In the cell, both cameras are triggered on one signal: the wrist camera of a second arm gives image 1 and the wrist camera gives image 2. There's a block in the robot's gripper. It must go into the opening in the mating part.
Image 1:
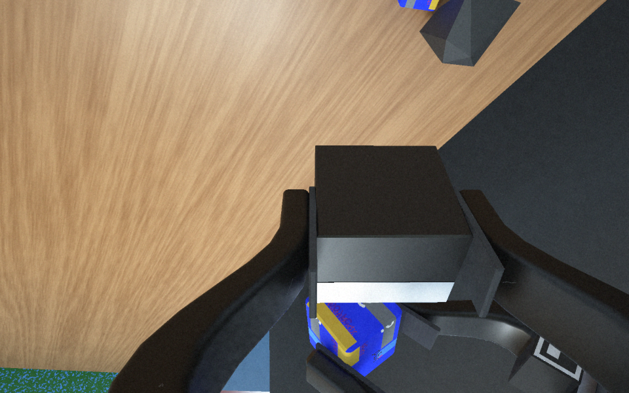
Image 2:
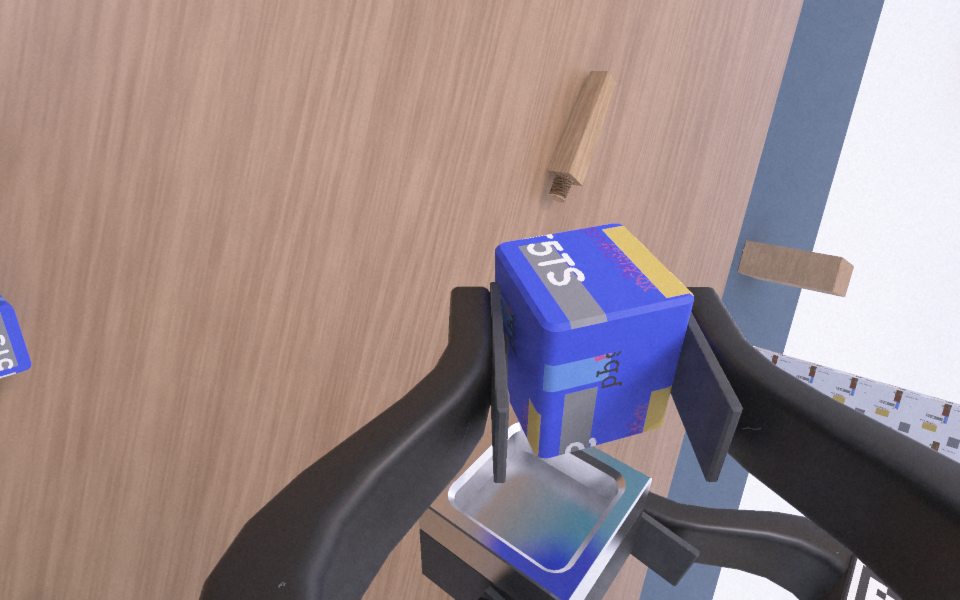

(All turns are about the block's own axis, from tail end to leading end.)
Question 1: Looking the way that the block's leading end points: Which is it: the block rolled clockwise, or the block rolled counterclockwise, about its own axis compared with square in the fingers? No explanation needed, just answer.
Counterclockwise

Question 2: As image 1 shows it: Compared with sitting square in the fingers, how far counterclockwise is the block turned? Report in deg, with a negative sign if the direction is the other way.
-17

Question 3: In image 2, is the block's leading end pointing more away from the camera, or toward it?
Away

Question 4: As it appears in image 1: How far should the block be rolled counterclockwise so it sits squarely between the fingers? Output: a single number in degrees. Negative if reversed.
17
